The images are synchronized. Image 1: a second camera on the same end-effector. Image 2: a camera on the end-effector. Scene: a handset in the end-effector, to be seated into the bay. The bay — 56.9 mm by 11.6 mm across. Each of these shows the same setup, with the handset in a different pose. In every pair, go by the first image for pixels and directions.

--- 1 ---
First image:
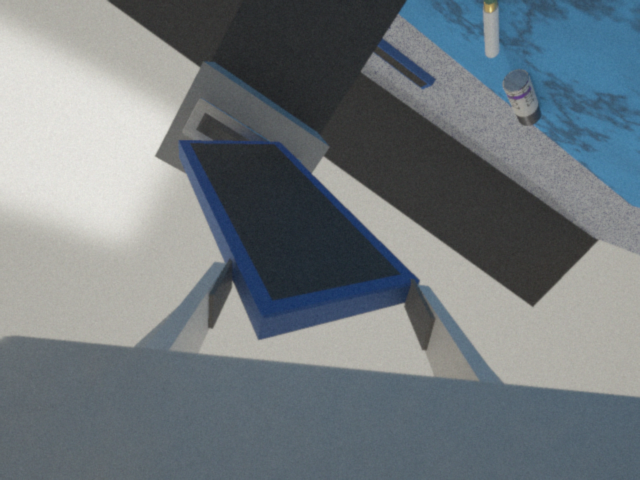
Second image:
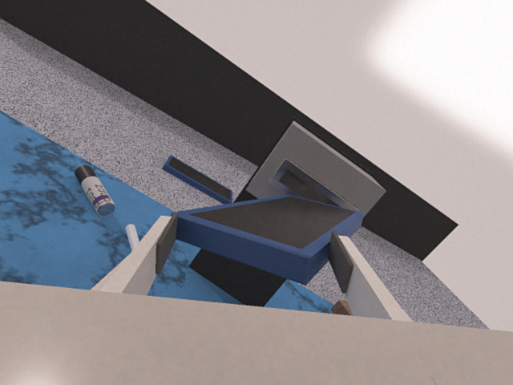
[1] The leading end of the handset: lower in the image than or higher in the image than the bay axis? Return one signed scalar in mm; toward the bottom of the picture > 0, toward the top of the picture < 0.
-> -4

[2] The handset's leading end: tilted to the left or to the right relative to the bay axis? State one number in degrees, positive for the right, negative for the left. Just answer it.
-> -18

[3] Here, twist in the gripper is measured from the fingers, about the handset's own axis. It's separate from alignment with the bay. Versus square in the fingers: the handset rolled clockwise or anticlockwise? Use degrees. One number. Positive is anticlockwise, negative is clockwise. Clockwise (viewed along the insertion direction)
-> -3

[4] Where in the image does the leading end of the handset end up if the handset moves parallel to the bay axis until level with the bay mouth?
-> (233, 141)

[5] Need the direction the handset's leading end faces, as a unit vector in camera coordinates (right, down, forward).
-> [-0.45, -0.54, 0.71]

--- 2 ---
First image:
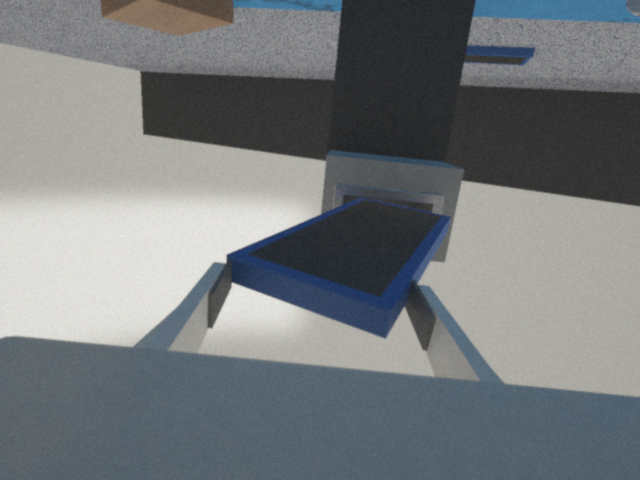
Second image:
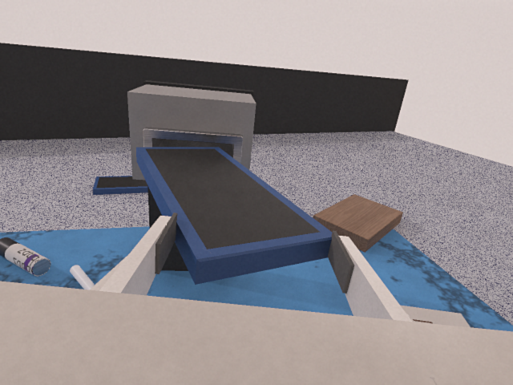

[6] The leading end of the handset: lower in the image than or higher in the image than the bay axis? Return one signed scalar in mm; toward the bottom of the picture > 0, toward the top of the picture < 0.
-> +1

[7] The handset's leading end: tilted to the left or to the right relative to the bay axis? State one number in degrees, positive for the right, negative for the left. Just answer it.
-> +22

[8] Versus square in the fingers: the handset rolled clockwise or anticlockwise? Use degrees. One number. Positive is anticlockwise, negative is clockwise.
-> 0

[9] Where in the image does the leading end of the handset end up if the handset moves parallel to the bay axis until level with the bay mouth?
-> (399, 209)

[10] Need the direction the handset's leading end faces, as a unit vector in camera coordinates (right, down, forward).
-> [0.43, -0.24, 0.87]

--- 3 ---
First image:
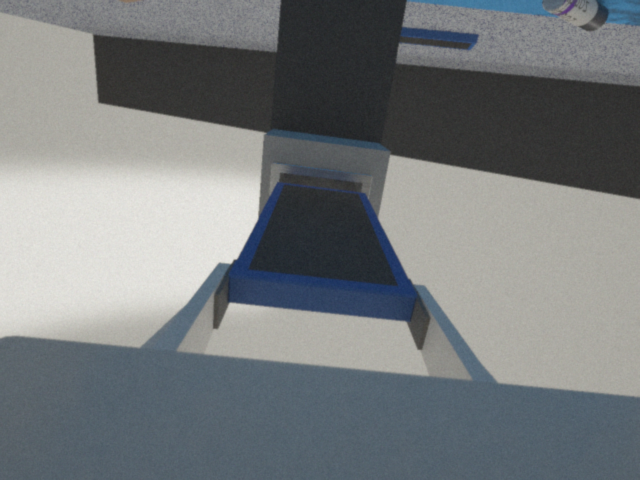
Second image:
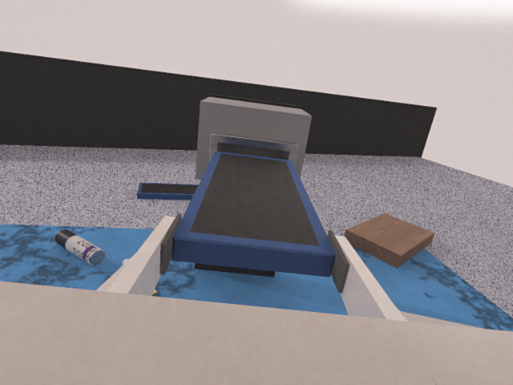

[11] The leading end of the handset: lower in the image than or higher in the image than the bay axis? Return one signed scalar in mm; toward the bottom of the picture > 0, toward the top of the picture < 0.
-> 0

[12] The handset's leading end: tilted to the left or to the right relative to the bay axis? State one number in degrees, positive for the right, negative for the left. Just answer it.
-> 0

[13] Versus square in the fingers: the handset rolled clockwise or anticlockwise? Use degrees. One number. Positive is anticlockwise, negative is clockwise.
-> 0

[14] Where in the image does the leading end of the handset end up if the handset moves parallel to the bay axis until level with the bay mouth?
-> (320, 185)

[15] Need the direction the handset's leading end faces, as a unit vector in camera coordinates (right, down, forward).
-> [-0.01, -0.34, 0.94]

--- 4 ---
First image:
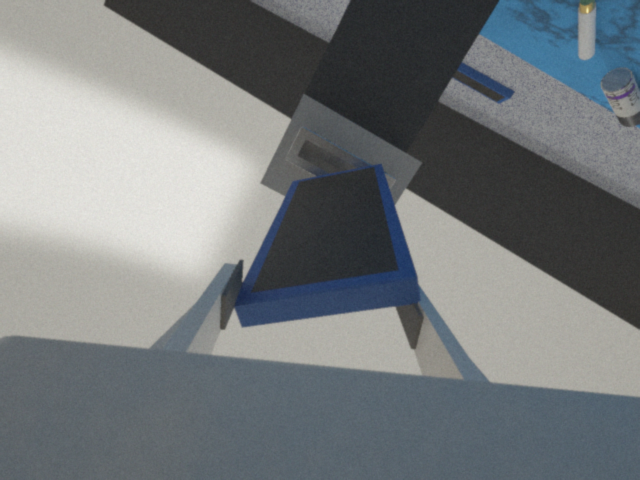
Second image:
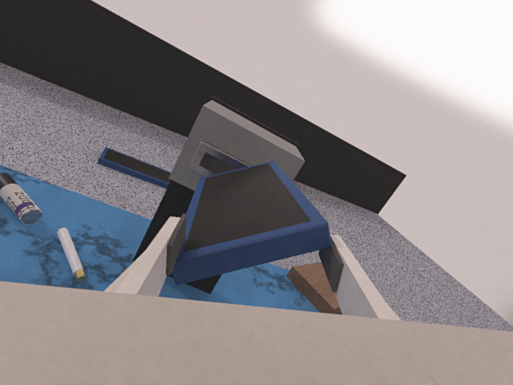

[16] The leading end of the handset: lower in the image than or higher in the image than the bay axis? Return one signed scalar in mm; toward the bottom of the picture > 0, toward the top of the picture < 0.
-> +4

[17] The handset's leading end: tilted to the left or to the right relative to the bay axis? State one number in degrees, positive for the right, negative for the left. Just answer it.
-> +4

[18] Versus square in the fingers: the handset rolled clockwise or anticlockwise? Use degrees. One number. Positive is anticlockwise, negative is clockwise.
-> +20

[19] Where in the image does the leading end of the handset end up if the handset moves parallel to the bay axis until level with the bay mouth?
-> (337, 175)

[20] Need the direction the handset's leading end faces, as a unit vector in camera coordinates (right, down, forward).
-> [0.07, -0.42, 0.90]

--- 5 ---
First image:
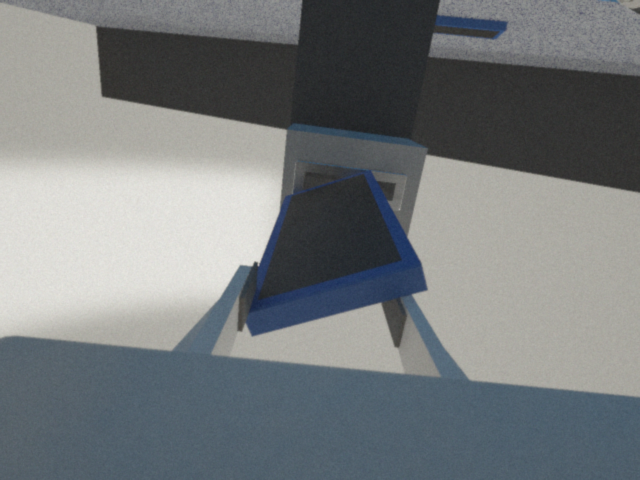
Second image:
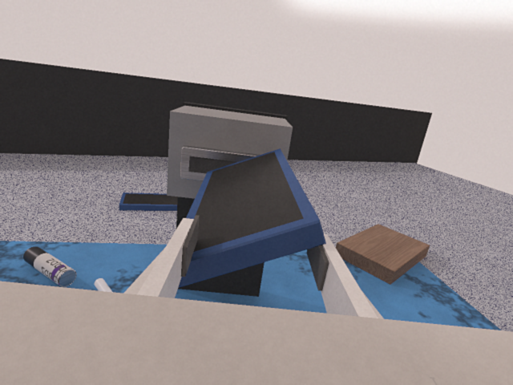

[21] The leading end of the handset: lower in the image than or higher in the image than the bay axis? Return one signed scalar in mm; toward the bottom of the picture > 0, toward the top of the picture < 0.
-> +2

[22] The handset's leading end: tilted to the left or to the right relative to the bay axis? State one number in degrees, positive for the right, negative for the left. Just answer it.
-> +1

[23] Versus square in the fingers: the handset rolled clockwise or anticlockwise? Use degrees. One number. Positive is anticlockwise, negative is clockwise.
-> +25

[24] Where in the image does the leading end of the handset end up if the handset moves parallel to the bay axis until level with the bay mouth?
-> (329, 189)

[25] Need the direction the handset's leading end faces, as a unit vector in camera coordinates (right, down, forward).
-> [0.01, -0.37, 0.93]
